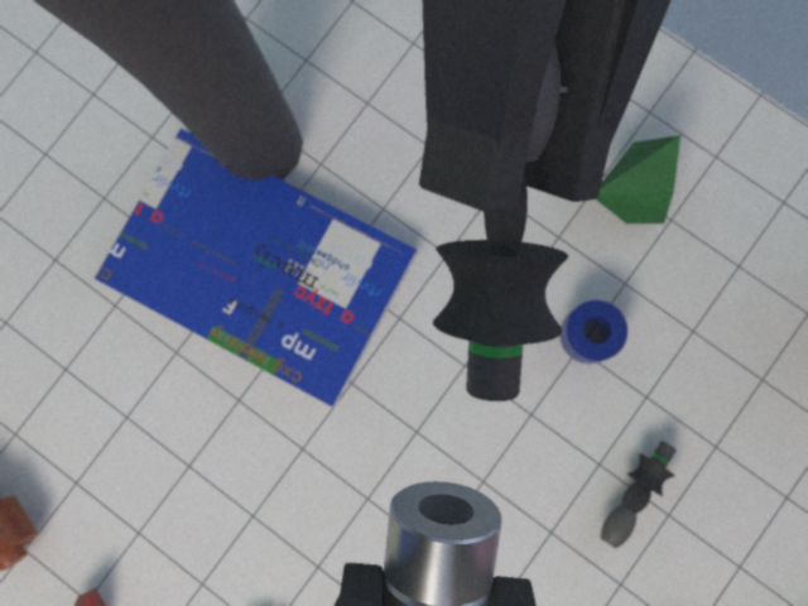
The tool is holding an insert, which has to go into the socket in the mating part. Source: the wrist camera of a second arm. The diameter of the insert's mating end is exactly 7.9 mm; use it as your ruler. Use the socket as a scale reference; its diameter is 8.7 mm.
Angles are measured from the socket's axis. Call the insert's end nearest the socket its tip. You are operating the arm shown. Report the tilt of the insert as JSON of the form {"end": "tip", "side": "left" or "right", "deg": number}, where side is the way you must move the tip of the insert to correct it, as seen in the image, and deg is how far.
{"end": "tip", "side": "left", "deg": 4}
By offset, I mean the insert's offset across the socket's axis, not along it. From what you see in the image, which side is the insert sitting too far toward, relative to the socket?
The right
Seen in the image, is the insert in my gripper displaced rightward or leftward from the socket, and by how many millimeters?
Rightward, 5 mm
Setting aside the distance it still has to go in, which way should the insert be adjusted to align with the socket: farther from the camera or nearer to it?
Farther
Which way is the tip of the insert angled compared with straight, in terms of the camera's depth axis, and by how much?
Toward the camera, 3°
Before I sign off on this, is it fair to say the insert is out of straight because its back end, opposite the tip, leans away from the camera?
Yes
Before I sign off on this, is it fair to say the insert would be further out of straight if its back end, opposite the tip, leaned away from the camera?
Yes
